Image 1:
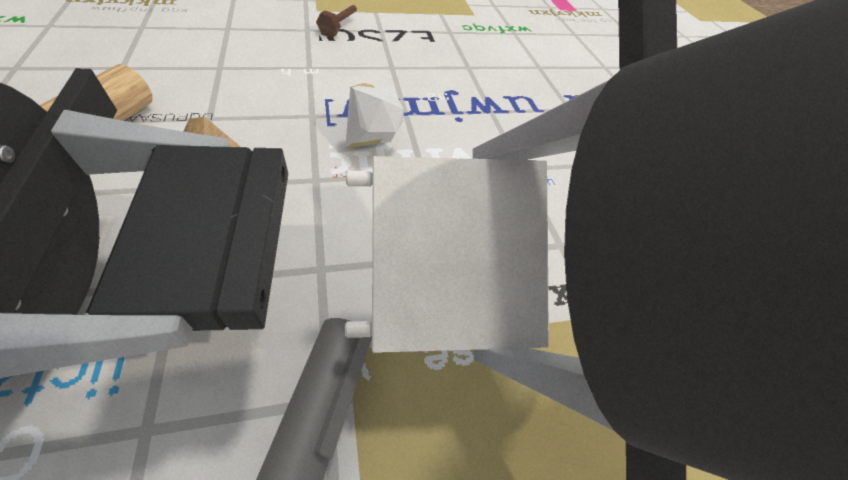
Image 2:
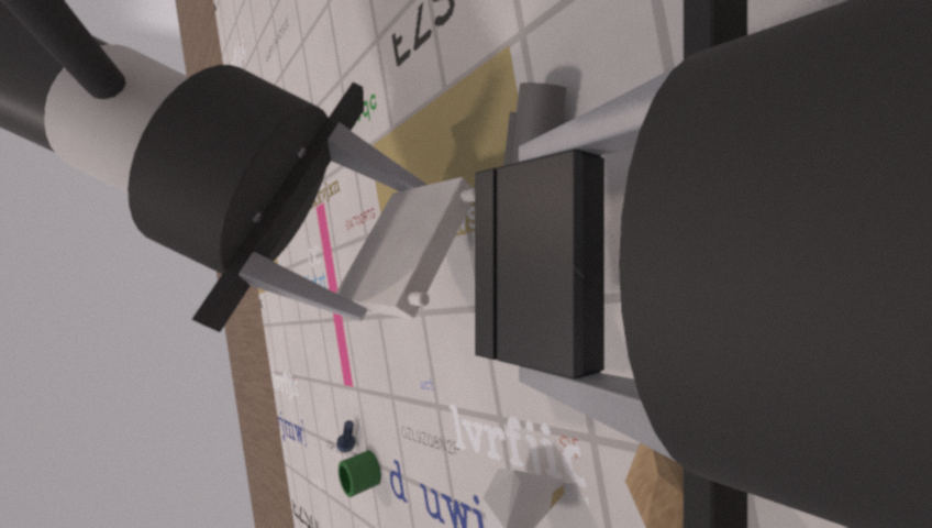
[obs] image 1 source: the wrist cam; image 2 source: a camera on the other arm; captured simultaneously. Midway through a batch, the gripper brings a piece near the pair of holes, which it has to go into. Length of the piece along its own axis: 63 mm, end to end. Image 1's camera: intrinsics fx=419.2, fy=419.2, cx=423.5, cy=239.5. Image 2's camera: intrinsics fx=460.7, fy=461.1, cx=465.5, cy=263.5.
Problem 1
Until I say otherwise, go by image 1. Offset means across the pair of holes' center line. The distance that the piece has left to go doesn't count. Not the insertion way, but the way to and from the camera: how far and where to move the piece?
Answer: 2.4 mm farther from the camera
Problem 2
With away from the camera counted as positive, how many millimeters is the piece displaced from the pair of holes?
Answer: -2.4 mm
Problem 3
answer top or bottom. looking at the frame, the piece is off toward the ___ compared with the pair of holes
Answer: bottom
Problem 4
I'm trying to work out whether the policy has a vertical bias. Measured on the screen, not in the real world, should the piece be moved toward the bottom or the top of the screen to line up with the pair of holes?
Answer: Top
